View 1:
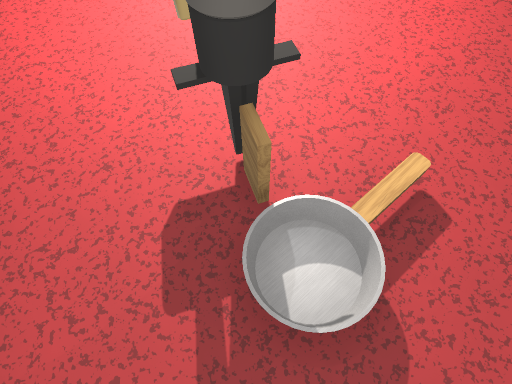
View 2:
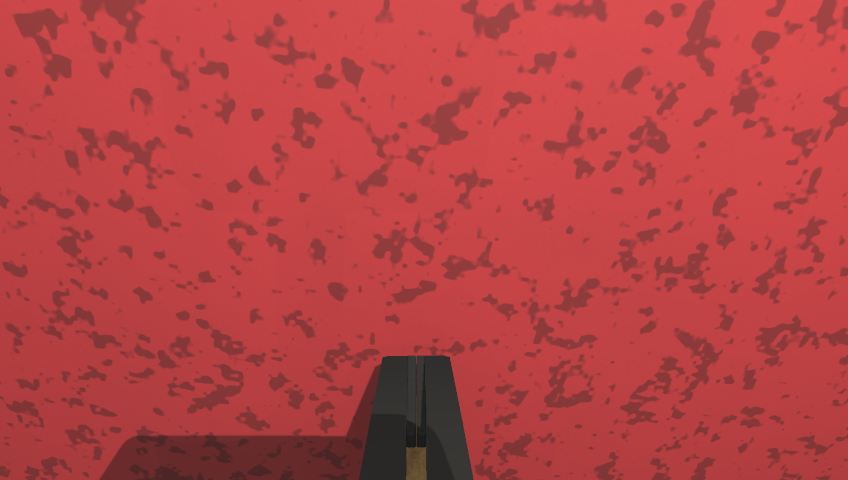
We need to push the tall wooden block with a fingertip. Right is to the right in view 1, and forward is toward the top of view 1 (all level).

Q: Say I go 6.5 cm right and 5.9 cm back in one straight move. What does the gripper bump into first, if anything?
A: The tall wooden block
